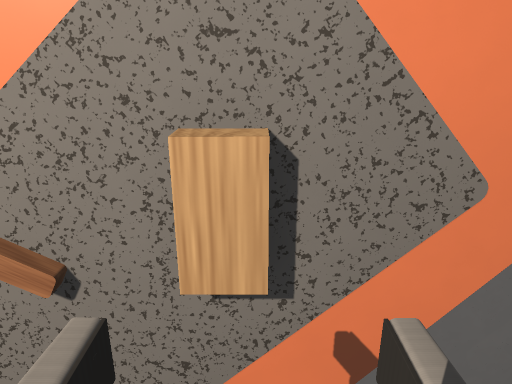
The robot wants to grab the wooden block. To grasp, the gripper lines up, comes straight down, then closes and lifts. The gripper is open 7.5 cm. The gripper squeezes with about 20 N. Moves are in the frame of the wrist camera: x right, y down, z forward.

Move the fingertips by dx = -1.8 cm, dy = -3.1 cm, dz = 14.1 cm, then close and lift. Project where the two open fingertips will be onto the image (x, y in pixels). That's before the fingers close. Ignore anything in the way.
(166, 211) and (280, 211)

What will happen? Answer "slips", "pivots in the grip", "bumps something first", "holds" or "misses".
holds

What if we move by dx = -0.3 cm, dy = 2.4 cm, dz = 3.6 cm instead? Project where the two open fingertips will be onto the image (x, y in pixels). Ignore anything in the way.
(141, 370) and (339, 371)

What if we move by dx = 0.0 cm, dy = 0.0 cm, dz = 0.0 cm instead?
(110, 348) and (378, 349)

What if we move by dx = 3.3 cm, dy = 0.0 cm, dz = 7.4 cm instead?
(241, 283) and (397, 284)
